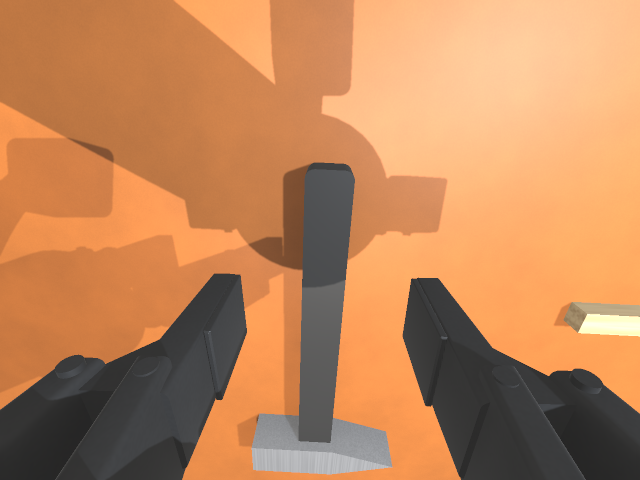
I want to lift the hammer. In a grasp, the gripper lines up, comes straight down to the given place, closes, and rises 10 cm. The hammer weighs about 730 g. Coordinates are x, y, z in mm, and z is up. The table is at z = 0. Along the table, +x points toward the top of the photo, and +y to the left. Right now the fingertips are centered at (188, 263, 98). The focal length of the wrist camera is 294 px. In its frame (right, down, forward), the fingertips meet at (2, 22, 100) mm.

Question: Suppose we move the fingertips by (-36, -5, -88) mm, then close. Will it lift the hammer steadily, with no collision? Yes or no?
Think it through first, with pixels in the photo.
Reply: Open fingertips: (292, 269) and (375, 271)
Their height above the table: 10 mm
Way in: clear.
The fingers overlap it by 13 mm from their tips.
Width at the pads: 28 mm
Once gripped, the pads press on it head-on.
Weight: about 730 g
Center of mass: (310, 432), 158 mm horizontally from the middle of where it's gripped
That's more twist than the pads can resist.
Answer: No

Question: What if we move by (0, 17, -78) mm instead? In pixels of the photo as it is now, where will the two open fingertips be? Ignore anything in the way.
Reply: (250, 223) and (344, 225)

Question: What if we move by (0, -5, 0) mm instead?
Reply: (260, 304) and (422, 308)

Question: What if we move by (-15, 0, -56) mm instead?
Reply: (274, 264) and (377, 266)

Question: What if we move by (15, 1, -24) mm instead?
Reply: (254, 236) and (394, 239)
